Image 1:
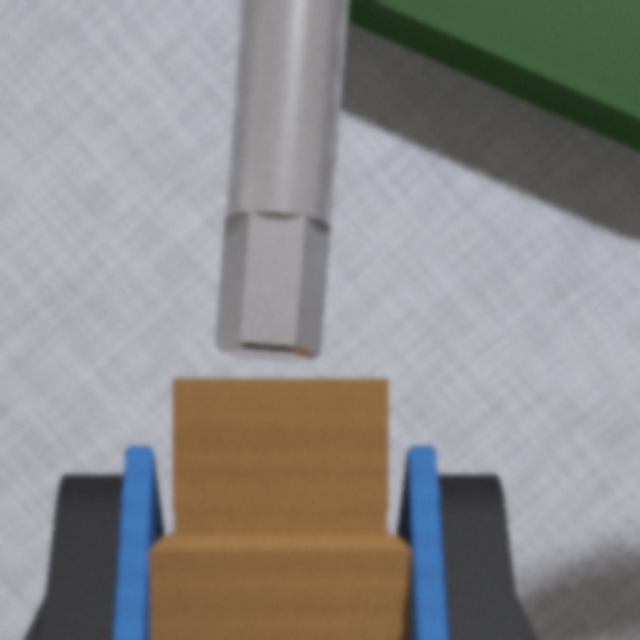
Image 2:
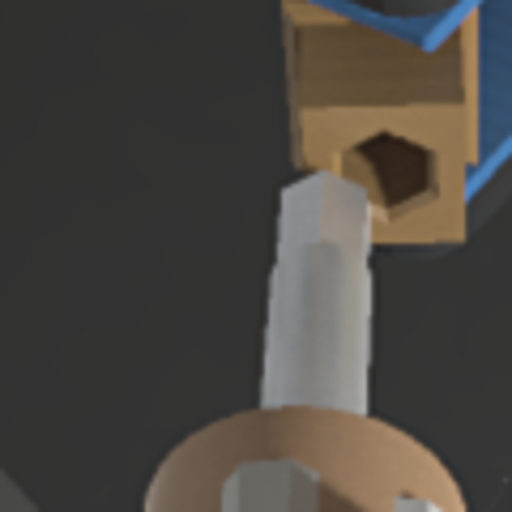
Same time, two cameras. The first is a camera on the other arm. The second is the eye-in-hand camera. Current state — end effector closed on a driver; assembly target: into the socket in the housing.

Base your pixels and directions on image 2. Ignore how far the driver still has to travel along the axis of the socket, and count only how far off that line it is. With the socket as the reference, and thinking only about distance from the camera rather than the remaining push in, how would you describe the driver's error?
Further from the camera than the target
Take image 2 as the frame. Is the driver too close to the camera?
No.
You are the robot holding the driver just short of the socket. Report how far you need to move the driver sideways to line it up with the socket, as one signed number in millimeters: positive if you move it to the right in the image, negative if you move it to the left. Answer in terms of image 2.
+5 mm
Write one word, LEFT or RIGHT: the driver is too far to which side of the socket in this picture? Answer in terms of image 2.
LEFT
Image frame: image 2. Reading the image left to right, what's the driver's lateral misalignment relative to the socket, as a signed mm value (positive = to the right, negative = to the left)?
-5 mm
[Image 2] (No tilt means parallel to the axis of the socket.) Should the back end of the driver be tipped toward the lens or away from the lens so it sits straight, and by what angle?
Away from the lens, 4.4°
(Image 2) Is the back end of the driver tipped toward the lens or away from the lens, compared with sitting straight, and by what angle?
Toward the lens, 4.4°
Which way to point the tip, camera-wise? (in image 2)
Toward the camera.
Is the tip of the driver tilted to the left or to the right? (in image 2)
The tip is tilted to the right.
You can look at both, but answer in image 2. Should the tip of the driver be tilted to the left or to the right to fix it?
The tip should be tilted to the left.
